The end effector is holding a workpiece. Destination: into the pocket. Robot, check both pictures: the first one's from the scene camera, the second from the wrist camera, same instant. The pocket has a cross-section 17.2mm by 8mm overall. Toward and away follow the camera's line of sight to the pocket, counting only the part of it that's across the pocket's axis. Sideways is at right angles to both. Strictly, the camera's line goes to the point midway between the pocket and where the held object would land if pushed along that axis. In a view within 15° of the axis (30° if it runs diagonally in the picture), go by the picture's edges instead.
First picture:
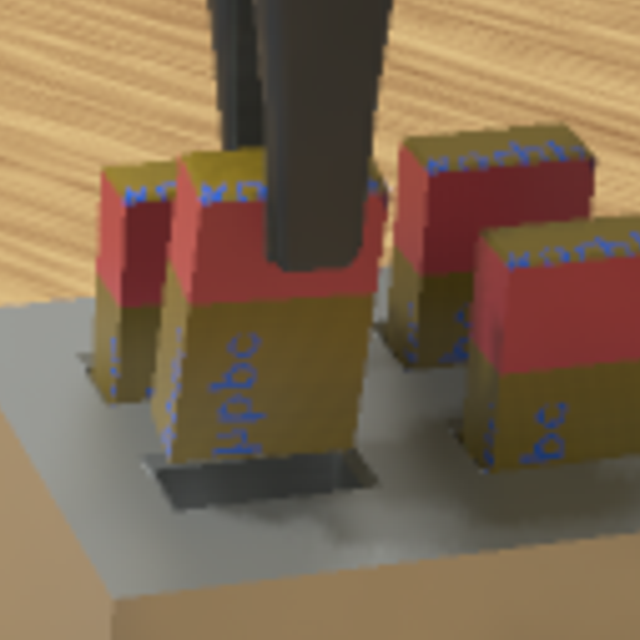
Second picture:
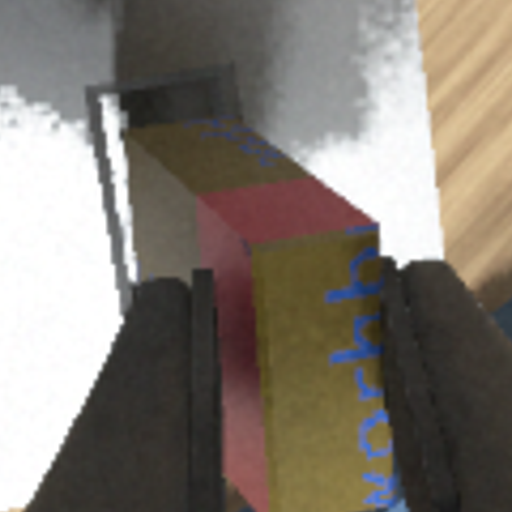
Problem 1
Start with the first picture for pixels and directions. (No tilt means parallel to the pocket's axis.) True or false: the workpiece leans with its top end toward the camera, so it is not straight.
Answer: True

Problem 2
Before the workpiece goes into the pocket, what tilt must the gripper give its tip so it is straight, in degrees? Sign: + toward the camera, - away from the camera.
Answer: +8°

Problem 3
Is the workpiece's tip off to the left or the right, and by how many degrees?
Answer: The left, 3°

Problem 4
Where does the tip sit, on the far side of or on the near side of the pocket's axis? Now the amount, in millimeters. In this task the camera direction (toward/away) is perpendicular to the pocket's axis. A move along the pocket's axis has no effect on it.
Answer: 0.1 mm to the near side

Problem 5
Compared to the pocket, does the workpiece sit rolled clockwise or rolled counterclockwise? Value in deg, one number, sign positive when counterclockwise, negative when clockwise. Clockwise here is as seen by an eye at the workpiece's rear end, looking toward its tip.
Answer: -4

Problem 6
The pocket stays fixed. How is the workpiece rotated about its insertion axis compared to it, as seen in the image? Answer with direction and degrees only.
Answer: clockwise 4 degrees

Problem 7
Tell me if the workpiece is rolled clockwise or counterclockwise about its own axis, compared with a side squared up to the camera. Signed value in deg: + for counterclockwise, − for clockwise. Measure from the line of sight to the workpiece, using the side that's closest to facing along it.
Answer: +19
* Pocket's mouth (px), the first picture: (260, 471)
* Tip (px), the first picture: (251, 434)
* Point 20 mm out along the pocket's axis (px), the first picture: (272, 266)
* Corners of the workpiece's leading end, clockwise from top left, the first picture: (156, 418), (327, 406), (346, 450), (173, 463)
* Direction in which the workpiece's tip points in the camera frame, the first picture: [-0.09, 0.85, 0.52]
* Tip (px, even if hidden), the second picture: (185, 241)
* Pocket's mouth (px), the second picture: (180, 212)
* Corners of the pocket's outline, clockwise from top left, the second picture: (101, 99), (221, 79), (254, 319), (139, 340)
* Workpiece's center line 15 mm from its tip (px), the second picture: (254, 309)
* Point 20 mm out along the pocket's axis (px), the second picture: (222, 310)
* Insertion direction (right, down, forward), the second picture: [-0.22, -0.28, 0.94]
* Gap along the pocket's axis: 3.6 mm
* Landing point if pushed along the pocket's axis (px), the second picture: (178, 225)
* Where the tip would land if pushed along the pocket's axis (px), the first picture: (249, 471)

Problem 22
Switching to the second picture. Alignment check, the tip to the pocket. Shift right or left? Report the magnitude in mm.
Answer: 0.4 mm right
